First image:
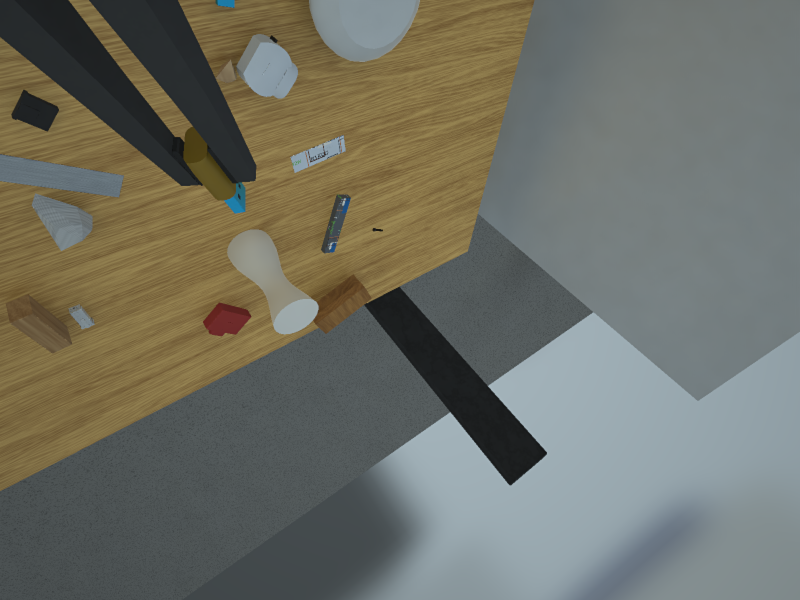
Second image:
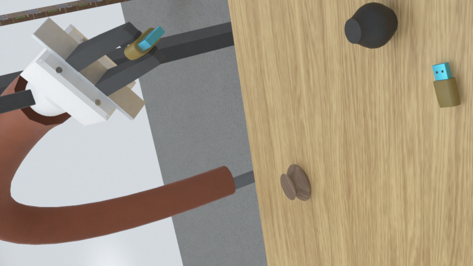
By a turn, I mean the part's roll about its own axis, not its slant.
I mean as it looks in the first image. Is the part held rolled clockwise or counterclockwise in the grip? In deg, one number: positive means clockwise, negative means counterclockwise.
-5
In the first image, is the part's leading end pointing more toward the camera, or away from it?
Away
